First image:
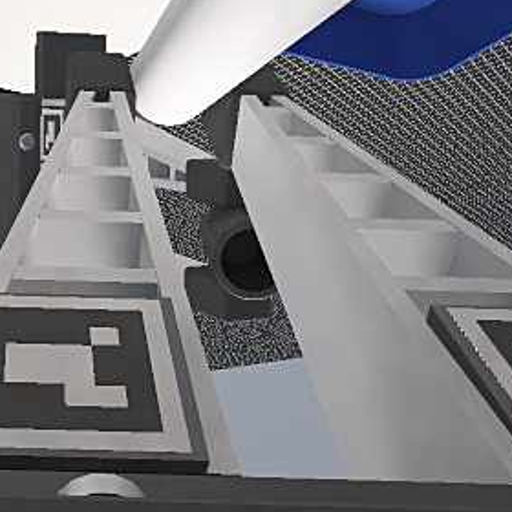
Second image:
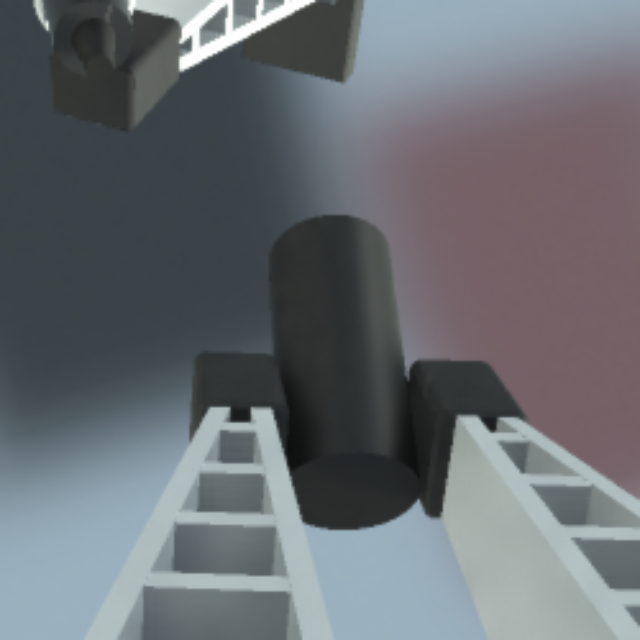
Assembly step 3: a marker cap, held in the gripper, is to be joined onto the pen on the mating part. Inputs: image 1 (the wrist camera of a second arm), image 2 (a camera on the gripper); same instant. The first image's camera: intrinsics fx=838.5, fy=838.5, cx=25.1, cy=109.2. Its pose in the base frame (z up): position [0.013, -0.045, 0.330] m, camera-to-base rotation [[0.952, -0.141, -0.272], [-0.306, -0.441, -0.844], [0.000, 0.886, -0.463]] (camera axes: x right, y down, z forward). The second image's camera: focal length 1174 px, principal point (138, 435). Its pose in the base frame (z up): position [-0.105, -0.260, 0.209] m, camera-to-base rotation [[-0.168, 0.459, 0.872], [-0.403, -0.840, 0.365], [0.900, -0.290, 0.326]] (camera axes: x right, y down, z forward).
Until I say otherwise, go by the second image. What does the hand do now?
Swing the marker cap's tail end 11.0° right and 4.4° closer to the camera, pivoting on its leading end. Move the marker cap 19.1 mm left and 27.7 mm closer to the camera. Then slide it straight on.
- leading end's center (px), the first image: (252, 260)
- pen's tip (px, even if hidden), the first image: (151, 103)
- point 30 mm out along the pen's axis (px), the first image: (129, 126)
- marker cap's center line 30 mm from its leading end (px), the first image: (234, 236)
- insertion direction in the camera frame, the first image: [0.00, -0.16, -0.99]
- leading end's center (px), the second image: (328, 257)
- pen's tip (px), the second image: (99, 68)
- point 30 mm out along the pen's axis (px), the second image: (131, 223)
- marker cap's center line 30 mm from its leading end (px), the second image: (346, 457)
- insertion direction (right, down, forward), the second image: [-0.13, -0.72, 0.69]
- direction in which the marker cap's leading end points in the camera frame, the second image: [0.03, -0.80, 0.59]
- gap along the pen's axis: 11.7 mm
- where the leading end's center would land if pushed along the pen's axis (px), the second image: (307, 202)
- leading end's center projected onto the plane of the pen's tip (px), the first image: (271, 261)
